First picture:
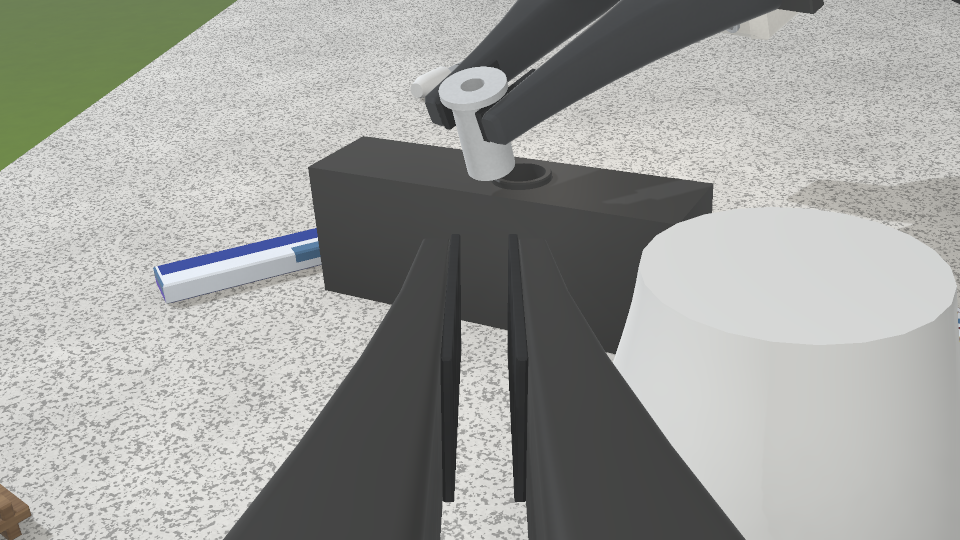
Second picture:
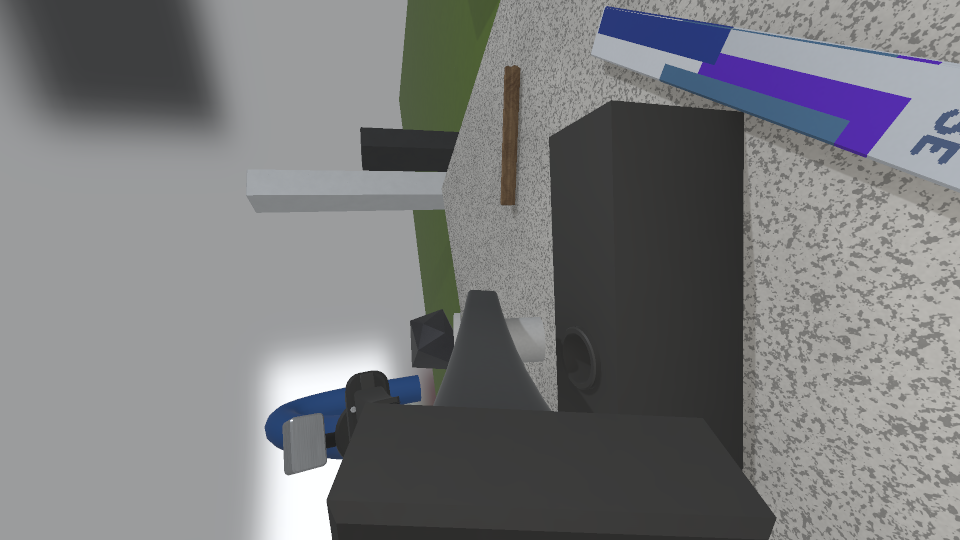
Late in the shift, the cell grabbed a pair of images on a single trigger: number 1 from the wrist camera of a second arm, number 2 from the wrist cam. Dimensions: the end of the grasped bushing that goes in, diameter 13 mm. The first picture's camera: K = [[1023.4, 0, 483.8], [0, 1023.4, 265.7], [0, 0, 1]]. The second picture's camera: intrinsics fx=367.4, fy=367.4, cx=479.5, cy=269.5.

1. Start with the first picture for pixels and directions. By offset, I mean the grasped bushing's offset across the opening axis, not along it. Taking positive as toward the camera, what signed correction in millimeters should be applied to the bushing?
-7.7 mm

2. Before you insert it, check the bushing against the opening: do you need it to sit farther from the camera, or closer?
Farther

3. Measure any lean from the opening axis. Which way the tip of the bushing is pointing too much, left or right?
It points too much to the right.

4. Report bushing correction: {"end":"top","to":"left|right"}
{"end":"top","to":"right"}

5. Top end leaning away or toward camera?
toward

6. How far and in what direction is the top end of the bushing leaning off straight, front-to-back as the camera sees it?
14° toward the camera

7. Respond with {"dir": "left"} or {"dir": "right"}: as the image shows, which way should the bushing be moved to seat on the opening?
{"dir": "right"}

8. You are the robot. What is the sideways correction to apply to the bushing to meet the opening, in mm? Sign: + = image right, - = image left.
+8.1 mm

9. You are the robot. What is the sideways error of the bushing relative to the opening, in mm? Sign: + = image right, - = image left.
-8.1 mm
